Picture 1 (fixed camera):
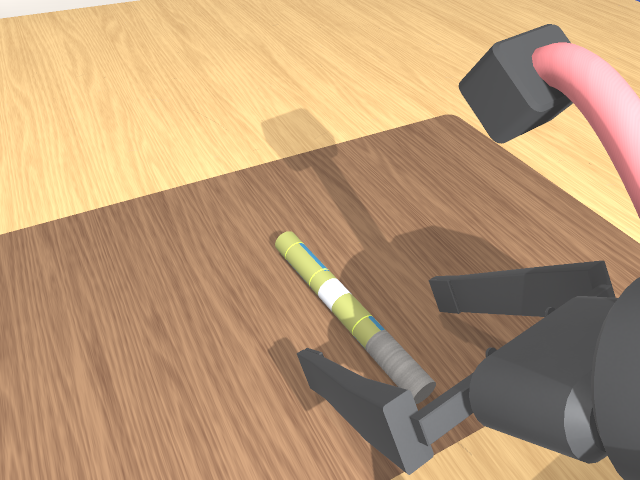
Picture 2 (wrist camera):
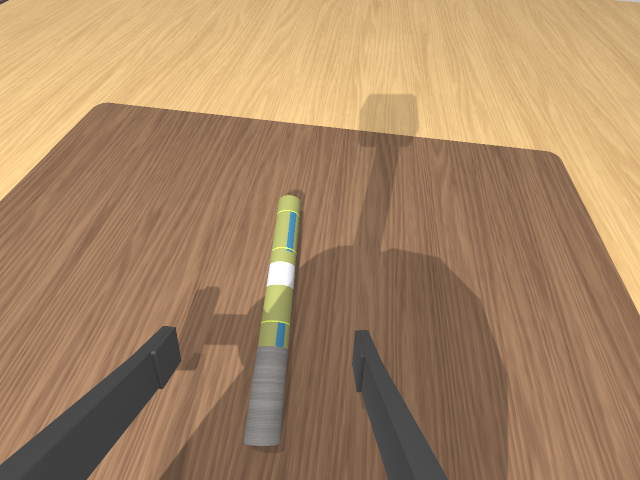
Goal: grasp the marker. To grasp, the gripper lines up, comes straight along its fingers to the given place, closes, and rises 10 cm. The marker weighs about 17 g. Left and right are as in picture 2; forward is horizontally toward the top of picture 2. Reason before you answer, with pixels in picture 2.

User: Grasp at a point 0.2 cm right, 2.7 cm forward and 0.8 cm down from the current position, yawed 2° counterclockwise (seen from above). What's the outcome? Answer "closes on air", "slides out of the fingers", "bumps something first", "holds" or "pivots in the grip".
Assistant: Open fingertips: (201, 298) and (351, 295)
Their height above the table: 1.3 cm
Way in: clear.
The fingers overlap it by 1.7 cm from their tips.
Width at the pads: 1.5 cm
Once gripped, the pads press on it about 5° from head-on.
Weight: about 17 g
Center of mass: (279, 295)
The pads can hold that.
Answer: holds
